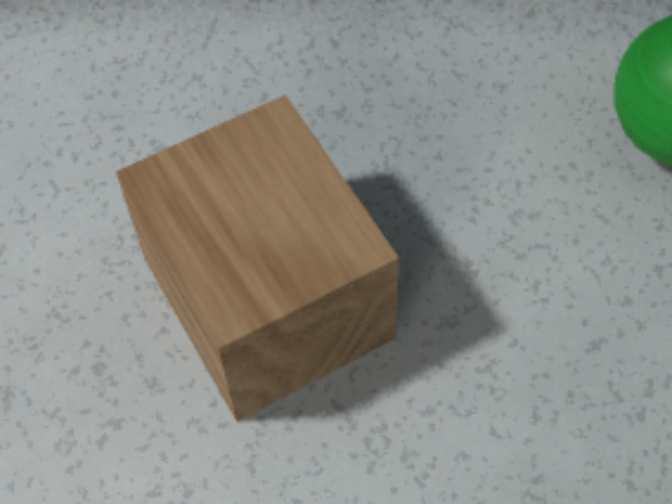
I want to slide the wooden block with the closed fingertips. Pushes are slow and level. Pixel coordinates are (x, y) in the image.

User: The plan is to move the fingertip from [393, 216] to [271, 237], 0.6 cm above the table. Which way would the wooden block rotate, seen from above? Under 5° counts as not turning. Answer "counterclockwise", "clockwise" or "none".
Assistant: counterclockwise
